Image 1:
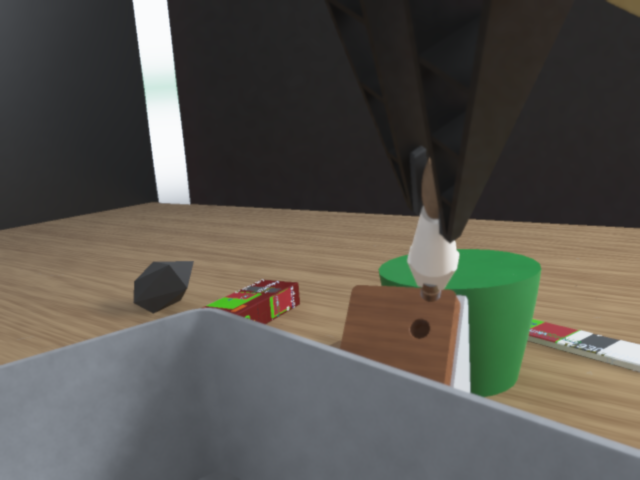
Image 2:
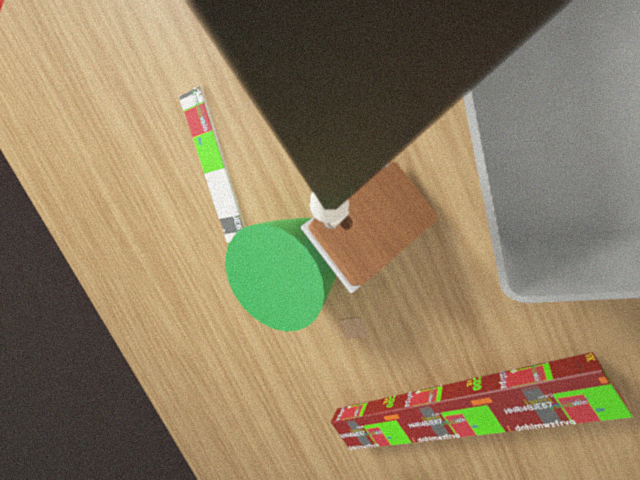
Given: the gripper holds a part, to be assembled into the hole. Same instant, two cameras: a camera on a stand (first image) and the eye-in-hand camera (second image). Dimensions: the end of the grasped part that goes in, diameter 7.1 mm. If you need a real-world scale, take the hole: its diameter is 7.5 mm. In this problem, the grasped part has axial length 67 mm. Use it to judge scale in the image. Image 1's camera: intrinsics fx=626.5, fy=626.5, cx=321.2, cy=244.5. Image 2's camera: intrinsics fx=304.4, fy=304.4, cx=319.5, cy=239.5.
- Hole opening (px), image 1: (419, 328)
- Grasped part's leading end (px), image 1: (430, 294)
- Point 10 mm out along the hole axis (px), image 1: (412, 319)
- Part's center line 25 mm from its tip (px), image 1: (433, 252)
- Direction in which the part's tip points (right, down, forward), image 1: [0.10, 0.60, 0.79]
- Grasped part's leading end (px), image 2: (331, 221)
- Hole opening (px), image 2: (346, 222)
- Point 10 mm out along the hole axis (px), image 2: (353, 217)
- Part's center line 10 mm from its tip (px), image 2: (330, 214)
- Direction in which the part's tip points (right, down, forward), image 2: [0.07, 0.25, 0.96]
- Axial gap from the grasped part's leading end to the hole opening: 9.2 mm
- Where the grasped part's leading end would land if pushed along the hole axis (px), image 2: (326, 226)
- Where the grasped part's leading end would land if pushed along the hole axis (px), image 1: (436, 303)

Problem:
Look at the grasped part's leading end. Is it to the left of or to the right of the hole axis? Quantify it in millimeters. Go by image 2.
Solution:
10.9 mm left

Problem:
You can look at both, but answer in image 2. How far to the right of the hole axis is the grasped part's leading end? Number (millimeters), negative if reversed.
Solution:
-10.9

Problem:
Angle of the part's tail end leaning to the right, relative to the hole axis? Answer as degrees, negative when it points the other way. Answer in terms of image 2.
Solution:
-19

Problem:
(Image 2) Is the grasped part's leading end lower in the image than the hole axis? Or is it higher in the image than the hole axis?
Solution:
Lower

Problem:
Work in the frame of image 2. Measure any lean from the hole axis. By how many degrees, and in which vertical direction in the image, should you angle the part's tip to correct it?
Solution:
3° up

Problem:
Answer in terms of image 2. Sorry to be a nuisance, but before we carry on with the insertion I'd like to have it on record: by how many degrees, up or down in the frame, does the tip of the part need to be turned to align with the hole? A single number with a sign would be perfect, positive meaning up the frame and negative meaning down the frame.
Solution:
+3°

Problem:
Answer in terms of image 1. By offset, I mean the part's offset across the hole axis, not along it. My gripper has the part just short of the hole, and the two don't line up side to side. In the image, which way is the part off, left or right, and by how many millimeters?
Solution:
Right, 6.9 mm

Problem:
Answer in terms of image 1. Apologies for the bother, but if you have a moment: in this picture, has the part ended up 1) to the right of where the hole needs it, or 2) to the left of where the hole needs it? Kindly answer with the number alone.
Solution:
1
